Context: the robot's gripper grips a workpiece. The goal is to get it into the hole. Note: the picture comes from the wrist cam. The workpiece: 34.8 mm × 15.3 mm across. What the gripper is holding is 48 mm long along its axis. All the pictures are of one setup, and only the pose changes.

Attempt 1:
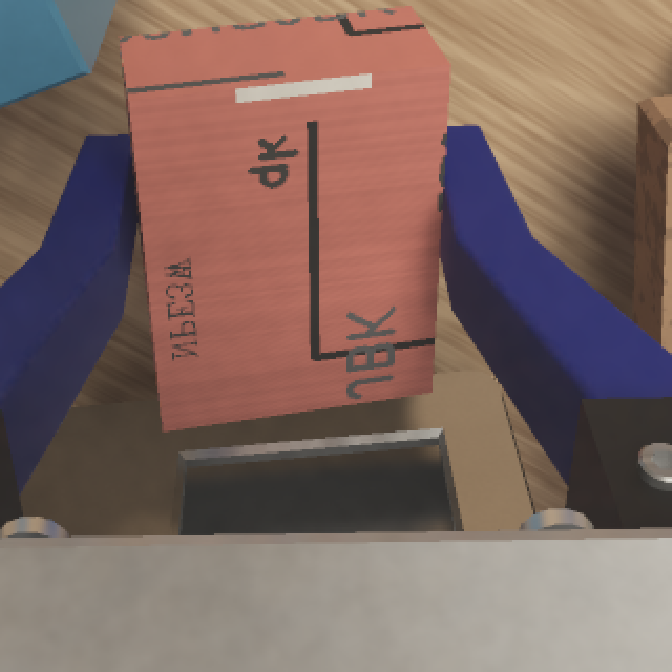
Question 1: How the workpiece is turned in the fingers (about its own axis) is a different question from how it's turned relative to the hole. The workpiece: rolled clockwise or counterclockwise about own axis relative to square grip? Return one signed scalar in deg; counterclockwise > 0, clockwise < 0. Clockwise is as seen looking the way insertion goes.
+10

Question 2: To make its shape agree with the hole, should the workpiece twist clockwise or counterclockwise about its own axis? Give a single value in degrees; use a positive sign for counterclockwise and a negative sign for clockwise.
-10

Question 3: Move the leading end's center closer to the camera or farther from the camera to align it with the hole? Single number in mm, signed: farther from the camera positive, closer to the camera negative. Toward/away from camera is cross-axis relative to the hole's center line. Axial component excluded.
+6.7

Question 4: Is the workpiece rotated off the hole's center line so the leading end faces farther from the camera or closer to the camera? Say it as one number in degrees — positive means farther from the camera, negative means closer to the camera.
+5

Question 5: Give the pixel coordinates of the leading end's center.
x=288, y=370

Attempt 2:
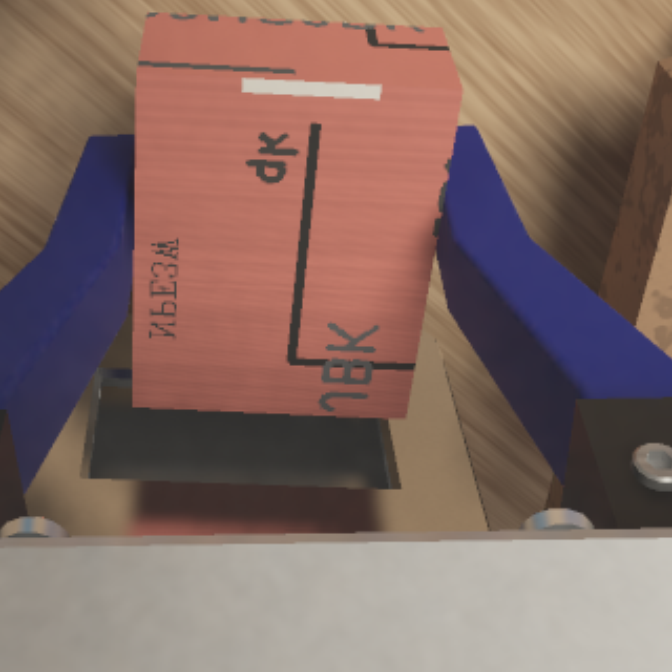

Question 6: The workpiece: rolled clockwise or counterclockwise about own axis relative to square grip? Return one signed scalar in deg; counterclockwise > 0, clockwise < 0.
+1

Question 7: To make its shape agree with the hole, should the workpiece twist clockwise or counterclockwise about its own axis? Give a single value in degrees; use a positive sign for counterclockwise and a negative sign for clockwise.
+1

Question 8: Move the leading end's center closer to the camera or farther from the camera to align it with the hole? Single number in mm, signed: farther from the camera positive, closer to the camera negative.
+1.2

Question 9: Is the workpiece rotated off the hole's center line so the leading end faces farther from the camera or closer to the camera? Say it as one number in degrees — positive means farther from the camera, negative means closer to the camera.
+4

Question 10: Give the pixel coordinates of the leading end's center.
x=268, y=371

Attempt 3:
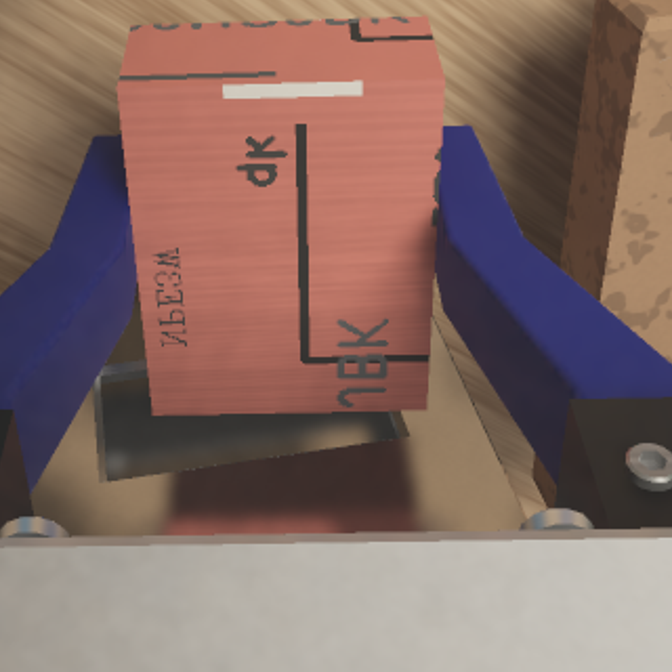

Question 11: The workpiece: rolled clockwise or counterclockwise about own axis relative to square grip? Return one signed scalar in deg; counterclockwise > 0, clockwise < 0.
0

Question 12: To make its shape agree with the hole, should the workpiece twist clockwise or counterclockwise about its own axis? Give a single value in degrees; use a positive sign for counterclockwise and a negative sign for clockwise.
+10

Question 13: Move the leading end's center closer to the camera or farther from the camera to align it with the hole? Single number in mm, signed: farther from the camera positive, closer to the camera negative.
+4.4

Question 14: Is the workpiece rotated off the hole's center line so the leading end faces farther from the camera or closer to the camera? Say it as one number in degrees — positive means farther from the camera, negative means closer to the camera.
0

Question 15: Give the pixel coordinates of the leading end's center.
x=288, y=370

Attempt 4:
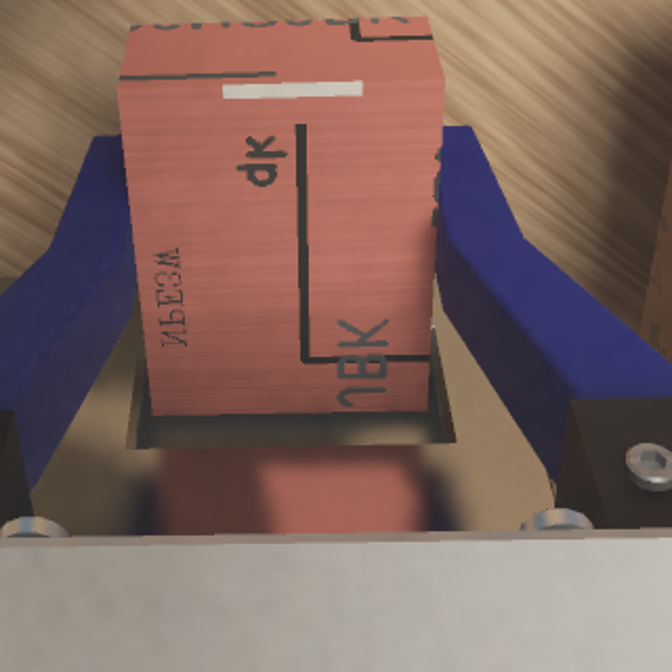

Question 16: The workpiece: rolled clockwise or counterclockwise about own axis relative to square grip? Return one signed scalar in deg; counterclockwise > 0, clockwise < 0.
0

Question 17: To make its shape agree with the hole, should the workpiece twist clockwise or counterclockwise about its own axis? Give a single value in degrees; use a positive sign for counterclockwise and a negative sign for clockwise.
0

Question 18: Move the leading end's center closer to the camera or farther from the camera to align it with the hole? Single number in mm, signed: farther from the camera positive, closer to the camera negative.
0.0

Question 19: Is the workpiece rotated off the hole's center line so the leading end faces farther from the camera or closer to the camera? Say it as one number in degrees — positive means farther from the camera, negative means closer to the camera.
0

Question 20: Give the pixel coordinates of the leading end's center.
x=288, y=370
